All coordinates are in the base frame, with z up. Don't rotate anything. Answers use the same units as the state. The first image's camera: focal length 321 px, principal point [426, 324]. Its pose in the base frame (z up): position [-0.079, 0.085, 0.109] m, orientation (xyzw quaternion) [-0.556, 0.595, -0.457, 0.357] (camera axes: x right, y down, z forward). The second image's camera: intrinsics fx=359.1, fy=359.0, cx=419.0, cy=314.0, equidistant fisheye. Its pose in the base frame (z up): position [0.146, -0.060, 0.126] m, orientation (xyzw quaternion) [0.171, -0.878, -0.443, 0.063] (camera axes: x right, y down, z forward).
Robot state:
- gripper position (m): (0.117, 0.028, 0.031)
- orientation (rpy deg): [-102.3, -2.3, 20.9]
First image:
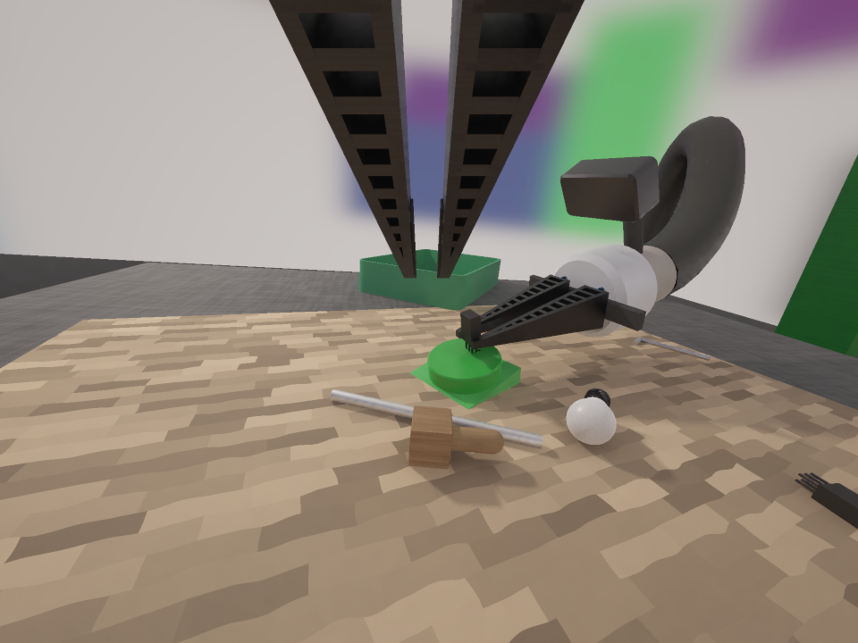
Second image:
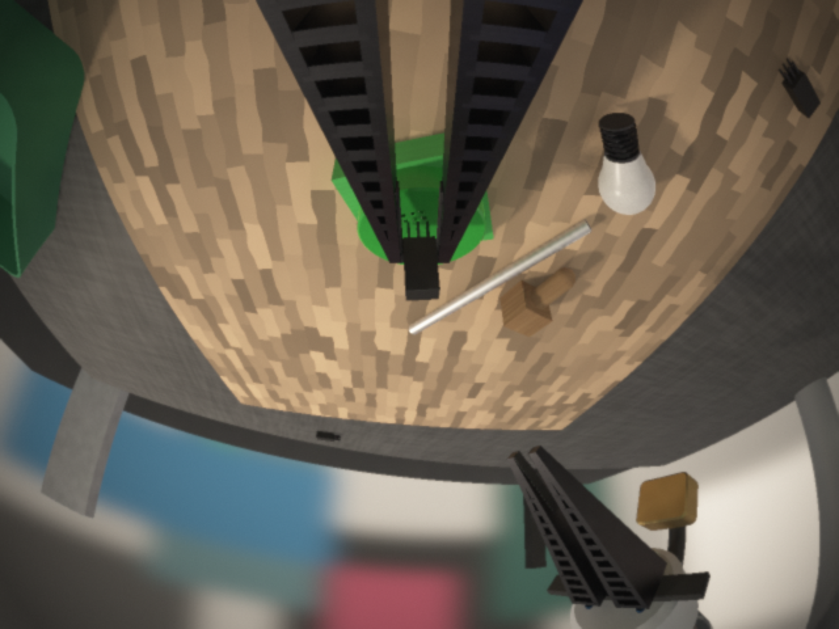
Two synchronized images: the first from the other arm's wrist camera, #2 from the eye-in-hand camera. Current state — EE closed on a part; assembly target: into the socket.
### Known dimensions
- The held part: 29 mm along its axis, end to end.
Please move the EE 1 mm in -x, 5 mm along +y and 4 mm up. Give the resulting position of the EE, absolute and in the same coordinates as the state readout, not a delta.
(0.116, 0.033, 0.035)
